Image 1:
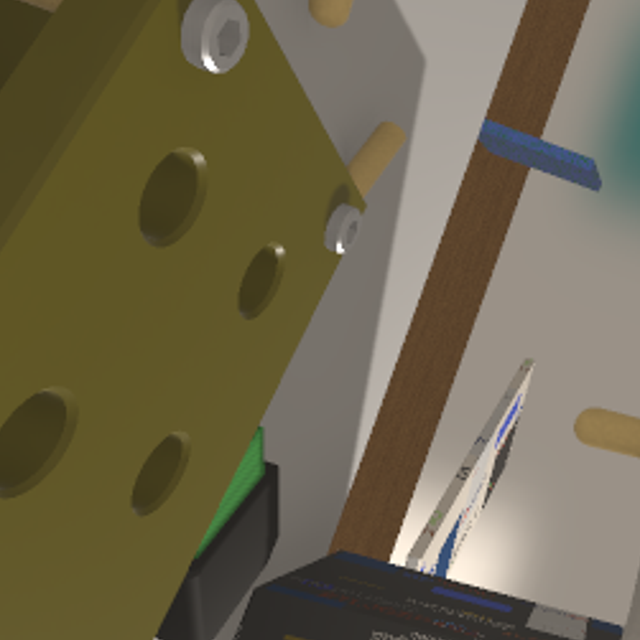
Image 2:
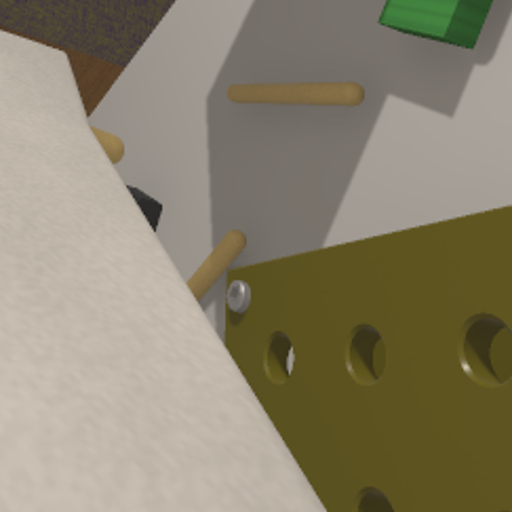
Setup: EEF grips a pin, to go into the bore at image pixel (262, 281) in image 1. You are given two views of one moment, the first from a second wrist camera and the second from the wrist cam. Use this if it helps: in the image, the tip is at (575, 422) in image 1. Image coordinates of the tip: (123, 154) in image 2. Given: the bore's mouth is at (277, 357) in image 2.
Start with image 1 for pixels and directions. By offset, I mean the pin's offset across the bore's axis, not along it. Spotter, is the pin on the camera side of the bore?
No
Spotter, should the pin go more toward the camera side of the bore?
Yes
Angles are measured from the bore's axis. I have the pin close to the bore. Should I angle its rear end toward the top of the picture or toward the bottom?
Bottom
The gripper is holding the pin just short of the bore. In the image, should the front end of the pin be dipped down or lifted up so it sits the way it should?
up
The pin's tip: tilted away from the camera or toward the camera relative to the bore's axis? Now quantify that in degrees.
6° toward
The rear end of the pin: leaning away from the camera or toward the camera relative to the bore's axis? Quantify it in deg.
6° away
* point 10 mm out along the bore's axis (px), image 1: (370, 316)
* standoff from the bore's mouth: 30 mm
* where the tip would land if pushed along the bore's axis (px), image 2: (277, 202)
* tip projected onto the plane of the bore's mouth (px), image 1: (332, 345)
